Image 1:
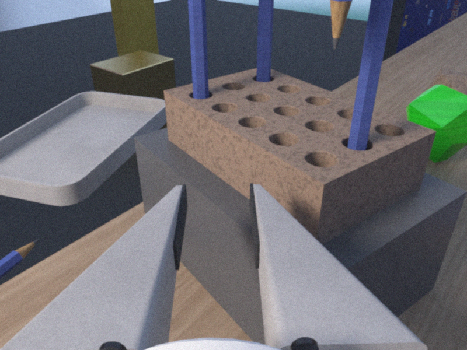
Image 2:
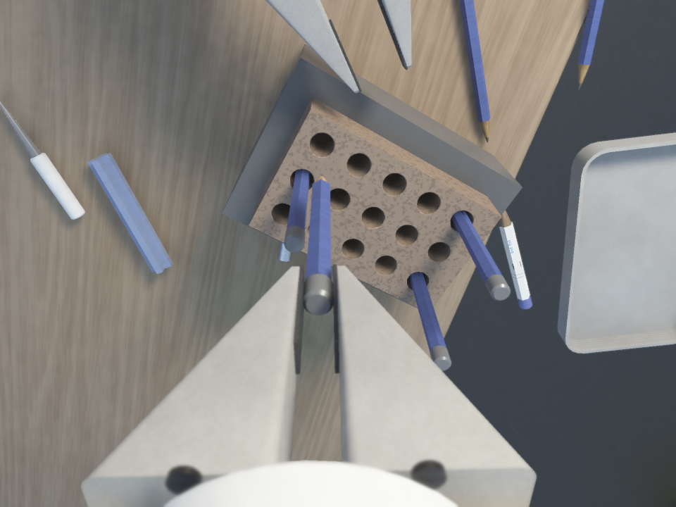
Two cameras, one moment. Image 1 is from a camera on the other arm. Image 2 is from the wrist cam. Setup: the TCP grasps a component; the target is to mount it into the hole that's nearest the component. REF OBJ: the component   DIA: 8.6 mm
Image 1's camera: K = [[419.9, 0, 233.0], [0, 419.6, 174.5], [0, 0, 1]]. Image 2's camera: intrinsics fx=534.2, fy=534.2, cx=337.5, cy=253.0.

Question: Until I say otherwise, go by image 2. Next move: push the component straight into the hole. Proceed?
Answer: Yes. It's lined up and straight, so push it straight in.
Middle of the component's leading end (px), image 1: (335, 49)
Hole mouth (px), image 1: (321, 158)
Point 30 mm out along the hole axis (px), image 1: (330, 87)
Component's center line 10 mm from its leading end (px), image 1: (338, 19)
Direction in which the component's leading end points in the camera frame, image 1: [0.00, 0.85, 0.53]
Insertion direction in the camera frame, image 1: [0.00, 0.85, 0.53]
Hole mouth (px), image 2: (321, 145)
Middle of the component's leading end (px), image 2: (321, 175)
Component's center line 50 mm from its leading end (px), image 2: (320, 220)
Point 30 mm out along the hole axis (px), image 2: (321, 163)
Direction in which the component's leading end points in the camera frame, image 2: [-0.02, -0.46, 0.89]
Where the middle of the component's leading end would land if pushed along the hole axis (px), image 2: (322, 148)
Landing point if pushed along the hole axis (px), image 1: (321, 156)
